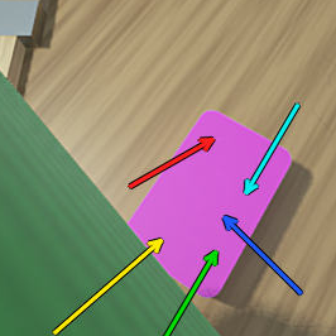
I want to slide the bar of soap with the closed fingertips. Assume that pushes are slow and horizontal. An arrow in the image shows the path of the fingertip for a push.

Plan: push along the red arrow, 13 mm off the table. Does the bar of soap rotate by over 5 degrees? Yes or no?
Yes
